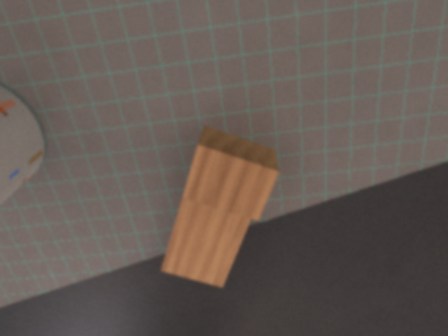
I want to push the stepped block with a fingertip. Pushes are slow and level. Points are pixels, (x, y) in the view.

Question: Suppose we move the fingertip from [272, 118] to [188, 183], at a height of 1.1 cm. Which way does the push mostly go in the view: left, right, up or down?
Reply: left

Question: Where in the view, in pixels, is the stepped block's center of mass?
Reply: [219, 202]

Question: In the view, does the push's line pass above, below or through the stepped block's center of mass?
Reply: Above it

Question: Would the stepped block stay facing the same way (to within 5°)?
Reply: No.
